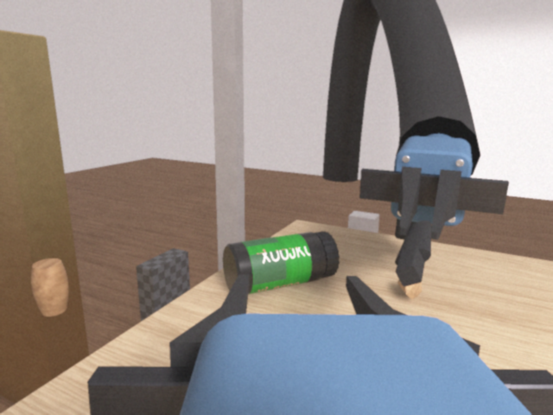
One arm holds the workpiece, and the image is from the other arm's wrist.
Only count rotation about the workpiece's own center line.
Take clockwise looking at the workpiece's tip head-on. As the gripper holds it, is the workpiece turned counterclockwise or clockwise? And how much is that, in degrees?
30 degrees counterclockwise

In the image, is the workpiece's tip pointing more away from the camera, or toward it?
Toward

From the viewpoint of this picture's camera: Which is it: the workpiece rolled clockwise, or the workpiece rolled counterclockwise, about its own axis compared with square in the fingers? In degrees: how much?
30 degrees counterclockwise
